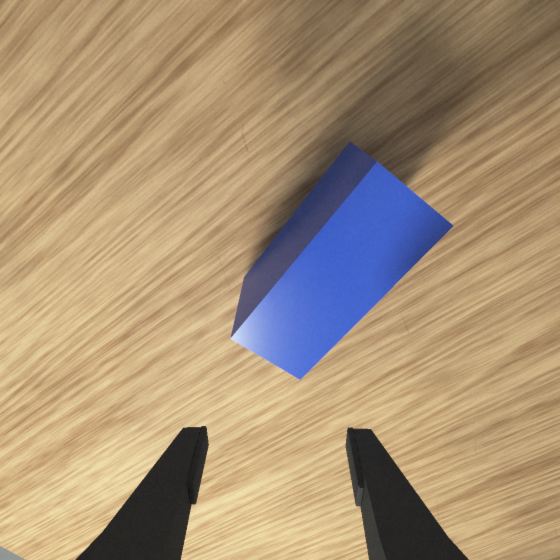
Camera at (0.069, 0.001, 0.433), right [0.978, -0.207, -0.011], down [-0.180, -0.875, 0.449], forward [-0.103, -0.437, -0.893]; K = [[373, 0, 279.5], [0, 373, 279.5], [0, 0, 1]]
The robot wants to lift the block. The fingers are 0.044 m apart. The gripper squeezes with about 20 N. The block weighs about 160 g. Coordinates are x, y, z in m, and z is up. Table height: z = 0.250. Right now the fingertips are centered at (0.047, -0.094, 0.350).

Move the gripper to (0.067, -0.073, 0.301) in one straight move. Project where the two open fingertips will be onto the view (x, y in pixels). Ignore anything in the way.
(263, 294) and (373, 294)

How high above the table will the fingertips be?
0.051 m

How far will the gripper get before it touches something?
About 0.050 m

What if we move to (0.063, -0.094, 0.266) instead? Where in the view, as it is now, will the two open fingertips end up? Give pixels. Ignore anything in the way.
(268, 297) and (354, 298)

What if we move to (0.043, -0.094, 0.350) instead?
(198, 436) and (336, 437)

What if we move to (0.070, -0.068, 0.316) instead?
(265, 300) and (386, 300)

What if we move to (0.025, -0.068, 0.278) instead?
(176, 276) and (270, 277)

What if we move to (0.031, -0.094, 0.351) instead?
(159, 444) and (296, 445)

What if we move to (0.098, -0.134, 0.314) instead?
(362, 415) and (463, 416)

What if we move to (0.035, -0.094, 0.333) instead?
(186, 401) and (308, 402)
